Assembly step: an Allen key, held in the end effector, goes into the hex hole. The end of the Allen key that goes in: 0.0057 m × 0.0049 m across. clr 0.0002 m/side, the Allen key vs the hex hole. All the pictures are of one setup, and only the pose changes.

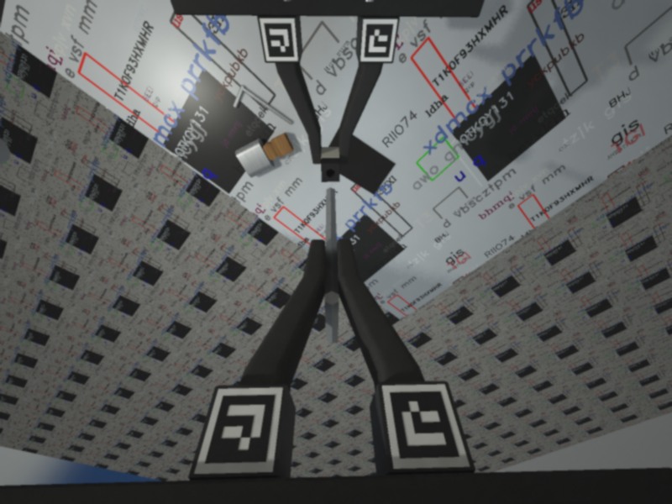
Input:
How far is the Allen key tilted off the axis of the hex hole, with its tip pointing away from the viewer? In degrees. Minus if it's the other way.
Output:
0.0
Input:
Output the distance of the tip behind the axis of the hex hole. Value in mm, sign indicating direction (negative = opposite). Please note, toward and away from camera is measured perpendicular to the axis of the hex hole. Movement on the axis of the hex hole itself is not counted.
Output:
0.0
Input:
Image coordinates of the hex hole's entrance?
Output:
[330, 173]
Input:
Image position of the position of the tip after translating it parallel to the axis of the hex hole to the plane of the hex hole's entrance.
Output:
[330, 173]
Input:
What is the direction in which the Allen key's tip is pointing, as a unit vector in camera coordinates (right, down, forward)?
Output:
[-0.02, -0.70, 0.71]
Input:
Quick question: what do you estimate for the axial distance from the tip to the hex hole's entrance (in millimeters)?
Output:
21.4

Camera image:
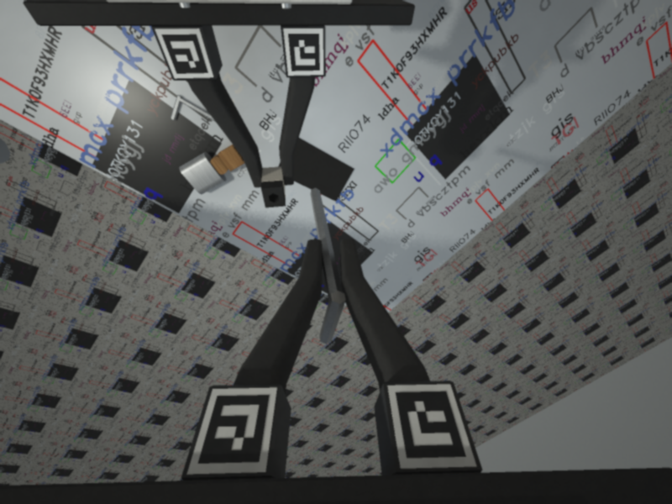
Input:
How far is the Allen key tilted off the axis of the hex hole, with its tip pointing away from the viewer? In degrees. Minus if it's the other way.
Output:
0.0
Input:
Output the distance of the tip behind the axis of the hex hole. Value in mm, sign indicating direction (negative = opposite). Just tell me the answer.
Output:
-2.9
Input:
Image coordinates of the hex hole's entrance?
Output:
[273, 198]
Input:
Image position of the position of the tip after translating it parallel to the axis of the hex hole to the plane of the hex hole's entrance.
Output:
[314, 191]
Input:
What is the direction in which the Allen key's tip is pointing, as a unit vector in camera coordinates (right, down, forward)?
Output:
[-0.16, -0.69, 0.70]
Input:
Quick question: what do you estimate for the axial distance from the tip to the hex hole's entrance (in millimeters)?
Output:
0.6

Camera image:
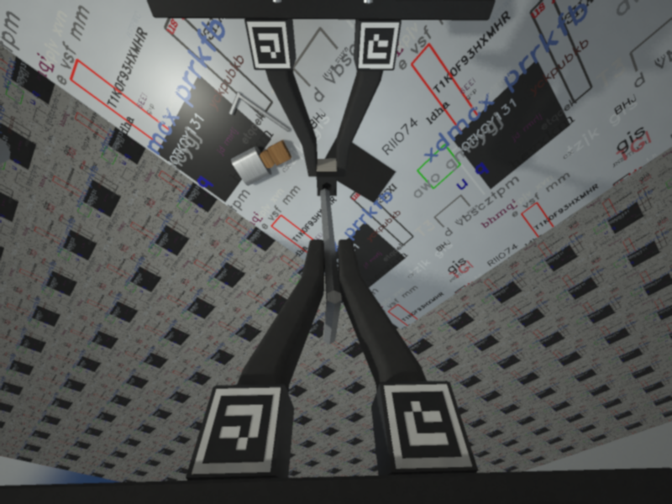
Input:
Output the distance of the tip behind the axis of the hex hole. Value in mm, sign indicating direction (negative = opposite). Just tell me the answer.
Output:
0.4
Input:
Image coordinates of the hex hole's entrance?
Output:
[326, 187]
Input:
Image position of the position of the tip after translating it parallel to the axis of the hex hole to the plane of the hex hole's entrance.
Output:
[324, 187]
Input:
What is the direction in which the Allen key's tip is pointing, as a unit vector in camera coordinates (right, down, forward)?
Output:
[-0.07, -0.69, 0.72]
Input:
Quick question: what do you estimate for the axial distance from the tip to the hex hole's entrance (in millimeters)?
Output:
5.7
